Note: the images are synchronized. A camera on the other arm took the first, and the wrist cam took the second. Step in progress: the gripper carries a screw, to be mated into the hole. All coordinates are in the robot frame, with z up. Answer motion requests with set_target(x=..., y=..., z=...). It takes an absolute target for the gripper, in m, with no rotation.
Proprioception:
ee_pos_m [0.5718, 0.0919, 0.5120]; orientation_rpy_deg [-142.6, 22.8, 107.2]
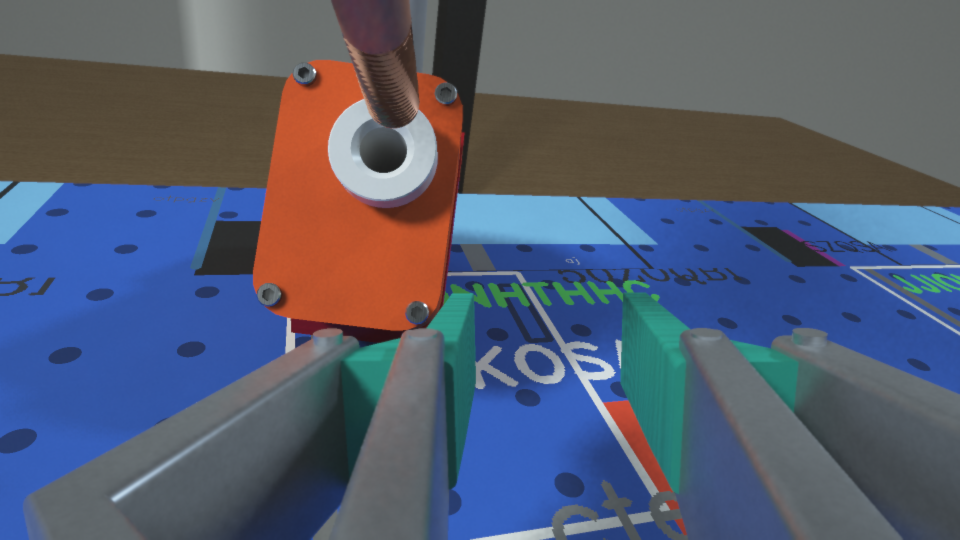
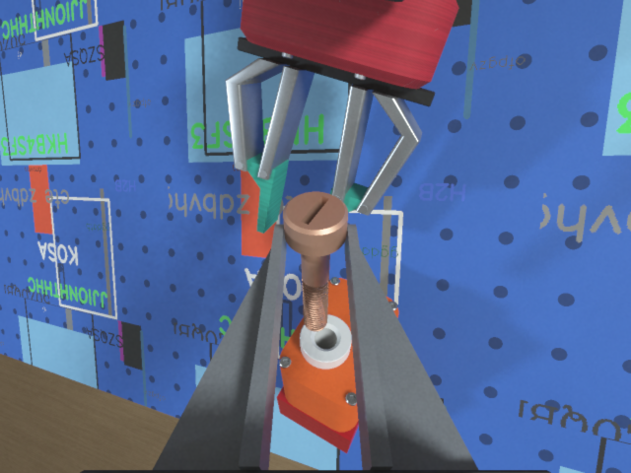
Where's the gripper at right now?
[0.5718, 0.0919, 0.5120]
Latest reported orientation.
[-142.6, 22.8, 107.2]
